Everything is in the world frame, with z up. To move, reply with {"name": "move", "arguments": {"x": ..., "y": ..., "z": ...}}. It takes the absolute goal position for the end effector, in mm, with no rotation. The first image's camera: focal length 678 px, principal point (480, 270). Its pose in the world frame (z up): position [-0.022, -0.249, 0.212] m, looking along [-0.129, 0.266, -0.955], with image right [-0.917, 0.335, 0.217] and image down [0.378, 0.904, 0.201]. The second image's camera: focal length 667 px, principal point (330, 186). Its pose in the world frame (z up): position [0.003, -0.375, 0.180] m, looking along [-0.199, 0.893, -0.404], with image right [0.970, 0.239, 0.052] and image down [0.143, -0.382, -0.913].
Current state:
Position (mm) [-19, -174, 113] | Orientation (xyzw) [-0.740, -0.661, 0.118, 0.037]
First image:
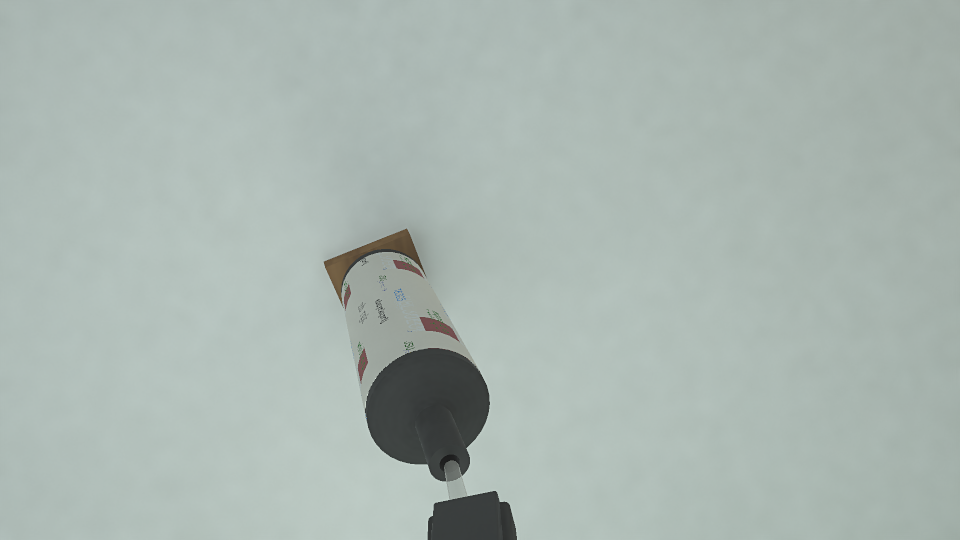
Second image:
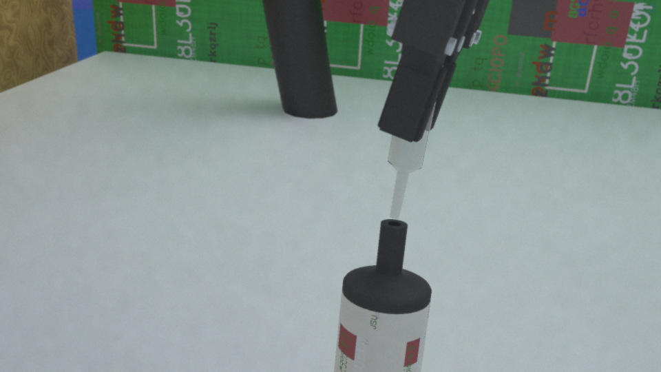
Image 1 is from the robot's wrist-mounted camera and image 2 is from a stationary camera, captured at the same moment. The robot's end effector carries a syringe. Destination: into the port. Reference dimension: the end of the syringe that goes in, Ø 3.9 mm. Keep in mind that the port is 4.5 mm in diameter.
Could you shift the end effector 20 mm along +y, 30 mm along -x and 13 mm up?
{"name": "move", "arguments": {"x": -49, "y": -154, "z": 126}}
